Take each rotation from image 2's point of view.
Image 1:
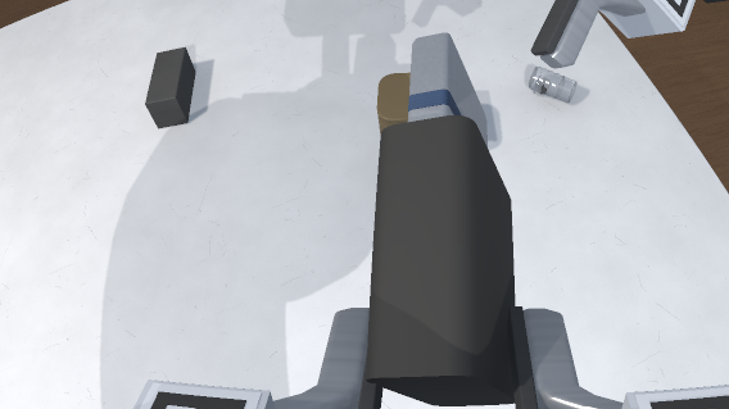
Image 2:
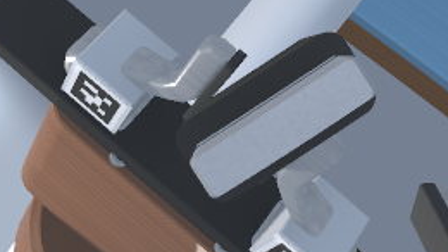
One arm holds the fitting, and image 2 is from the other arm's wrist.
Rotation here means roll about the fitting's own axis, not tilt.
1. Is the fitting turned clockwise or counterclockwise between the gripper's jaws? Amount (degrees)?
clockwise, 17 degrees
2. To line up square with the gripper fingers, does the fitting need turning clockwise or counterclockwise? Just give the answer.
counterclockwise
